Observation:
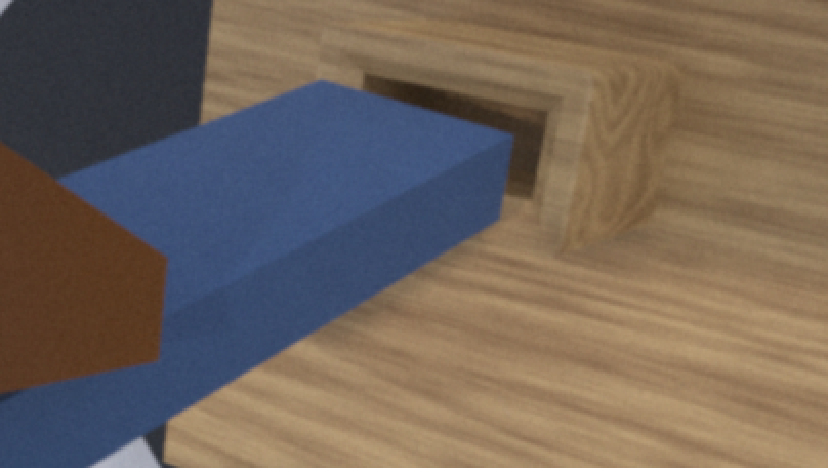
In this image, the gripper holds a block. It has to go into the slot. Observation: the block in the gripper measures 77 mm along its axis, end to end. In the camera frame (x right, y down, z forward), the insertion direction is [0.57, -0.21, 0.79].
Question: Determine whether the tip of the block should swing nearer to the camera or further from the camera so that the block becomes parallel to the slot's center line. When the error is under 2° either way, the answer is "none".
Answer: further
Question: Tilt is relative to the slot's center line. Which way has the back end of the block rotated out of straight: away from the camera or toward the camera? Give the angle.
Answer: Away from the camera, 3°
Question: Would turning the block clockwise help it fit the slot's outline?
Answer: No.
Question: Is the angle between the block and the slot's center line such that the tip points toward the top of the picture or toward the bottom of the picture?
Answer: up
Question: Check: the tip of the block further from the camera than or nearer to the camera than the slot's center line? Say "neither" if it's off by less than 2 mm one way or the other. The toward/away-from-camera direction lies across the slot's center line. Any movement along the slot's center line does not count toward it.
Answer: nearer
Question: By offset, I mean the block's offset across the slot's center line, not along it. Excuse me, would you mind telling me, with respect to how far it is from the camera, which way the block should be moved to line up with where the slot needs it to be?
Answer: Farther from the camera
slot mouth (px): x=436, y=136
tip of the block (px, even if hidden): x=412, y=145
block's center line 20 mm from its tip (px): x=288, y=205
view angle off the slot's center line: 28°
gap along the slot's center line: 1.15 cm
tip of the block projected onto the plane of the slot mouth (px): x=470, y=136
